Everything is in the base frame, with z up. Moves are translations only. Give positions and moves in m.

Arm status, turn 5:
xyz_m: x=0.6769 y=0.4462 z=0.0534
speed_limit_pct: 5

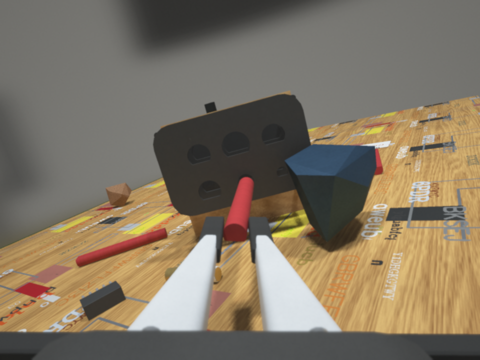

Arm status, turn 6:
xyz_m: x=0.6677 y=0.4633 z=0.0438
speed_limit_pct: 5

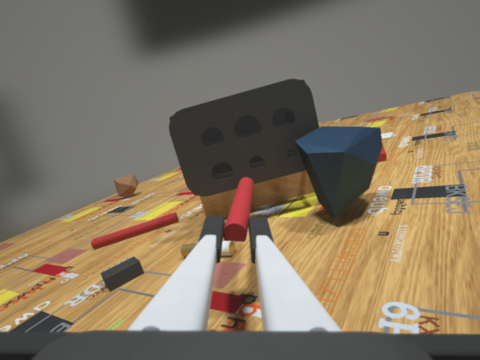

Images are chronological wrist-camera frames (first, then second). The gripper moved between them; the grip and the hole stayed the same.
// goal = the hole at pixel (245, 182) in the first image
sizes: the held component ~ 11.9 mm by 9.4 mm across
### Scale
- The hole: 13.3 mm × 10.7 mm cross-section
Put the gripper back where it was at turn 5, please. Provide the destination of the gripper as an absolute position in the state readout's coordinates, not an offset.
x=0.6769 y=0.4462 z=0.0534
